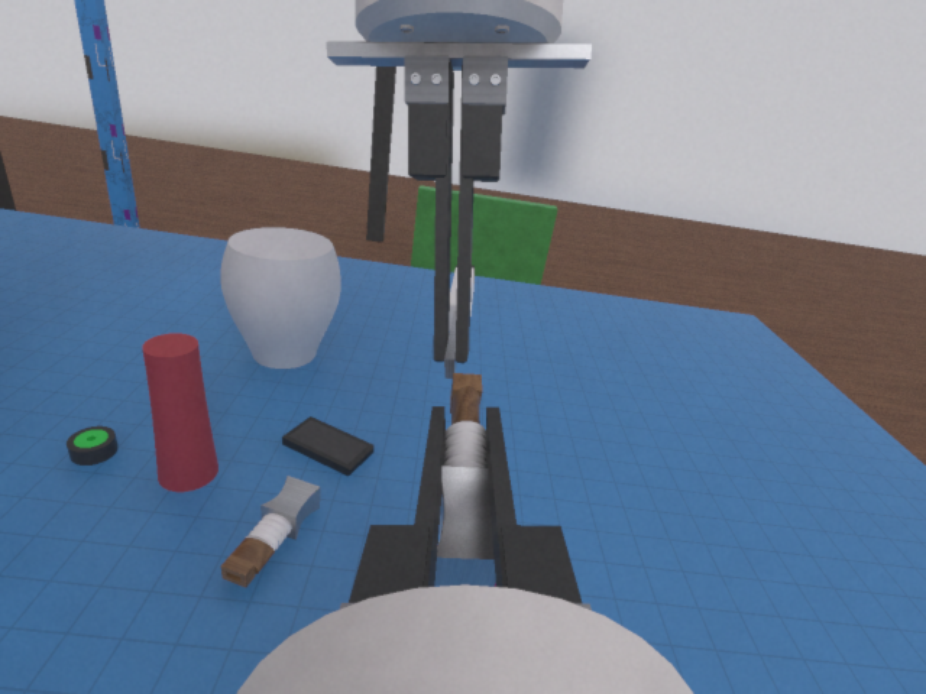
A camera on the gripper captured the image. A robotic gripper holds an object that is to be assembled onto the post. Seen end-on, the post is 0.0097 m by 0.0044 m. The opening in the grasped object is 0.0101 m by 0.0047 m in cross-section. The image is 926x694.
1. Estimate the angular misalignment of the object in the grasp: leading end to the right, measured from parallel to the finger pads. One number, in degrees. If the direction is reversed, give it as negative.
0

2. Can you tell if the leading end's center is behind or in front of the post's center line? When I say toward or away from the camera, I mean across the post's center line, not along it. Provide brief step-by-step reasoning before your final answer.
Leading end at (465, 386), post at (449, 369)
Gap along the axis ≈ 4.0 mm
Pushed straight on, it lands at (466, 381)
Its miss has a component of 9.6 px away from the viewer
Scale that way ≈ 1.95 px/mm
Offset = 9.6 / 1.95 = 4.9 mm
Answer: Behind

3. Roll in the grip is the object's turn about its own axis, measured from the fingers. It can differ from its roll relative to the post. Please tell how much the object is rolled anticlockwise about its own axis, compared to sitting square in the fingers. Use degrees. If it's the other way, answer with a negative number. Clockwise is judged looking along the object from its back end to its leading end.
-5

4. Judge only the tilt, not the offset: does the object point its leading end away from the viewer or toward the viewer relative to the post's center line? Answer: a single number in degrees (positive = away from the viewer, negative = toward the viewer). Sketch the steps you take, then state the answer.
If it were straight, the object would be seen about 33° from end-on
It's seen about 52° from end-on
Its back end leans 52 - 33 = 19° away from the viewer, so its leading end points toward the viewer
Answer: -19

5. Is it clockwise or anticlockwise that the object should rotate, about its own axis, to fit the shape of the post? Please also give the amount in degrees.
Anticlockwise, 5°

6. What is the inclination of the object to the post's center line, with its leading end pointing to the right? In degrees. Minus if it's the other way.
-6

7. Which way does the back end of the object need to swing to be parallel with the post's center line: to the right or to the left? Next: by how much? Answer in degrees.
Left, 6°
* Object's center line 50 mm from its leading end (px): (465, 494)
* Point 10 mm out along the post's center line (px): (447, 381)
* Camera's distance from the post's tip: 22.4 cm
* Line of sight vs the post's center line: 32°
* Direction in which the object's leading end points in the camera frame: [0.00, -0.74, 0.67]
